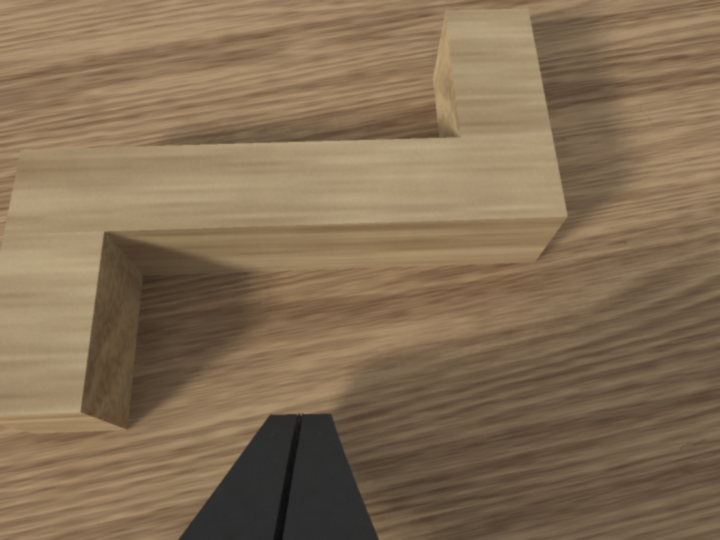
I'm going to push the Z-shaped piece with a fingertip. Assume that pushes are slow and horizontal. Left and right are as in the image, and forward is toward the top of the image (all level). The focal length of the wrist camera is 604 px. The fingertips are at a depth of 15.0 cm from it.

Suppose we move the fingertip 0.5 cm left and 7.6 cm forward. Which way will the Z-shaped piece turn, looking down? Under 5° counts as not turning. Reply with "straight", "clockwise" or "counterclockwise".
straight
